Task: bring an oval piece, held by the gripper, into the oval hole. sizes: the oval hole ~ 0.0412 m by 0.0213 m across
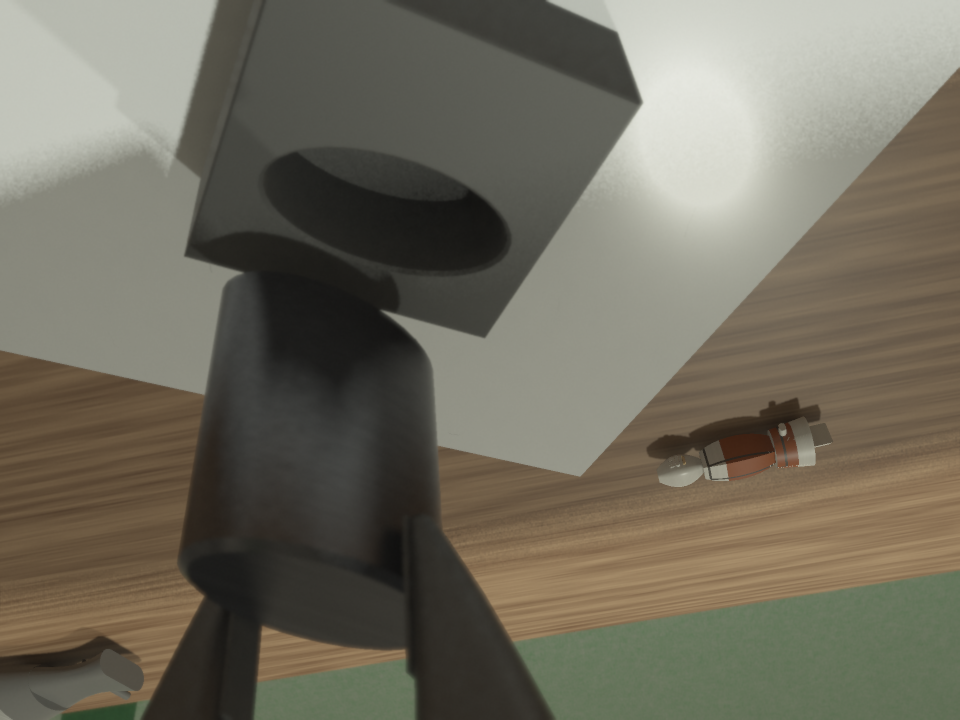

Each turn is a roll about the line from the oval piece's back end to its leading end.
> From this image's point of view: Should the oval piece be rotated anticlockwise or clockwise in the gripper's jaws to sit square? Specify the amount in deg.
Clockwise, 25°
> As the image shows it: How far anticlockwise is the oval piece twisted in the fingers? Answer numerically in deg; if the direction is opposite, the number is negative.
+25
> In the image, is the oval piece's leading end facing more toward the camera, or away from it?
Away
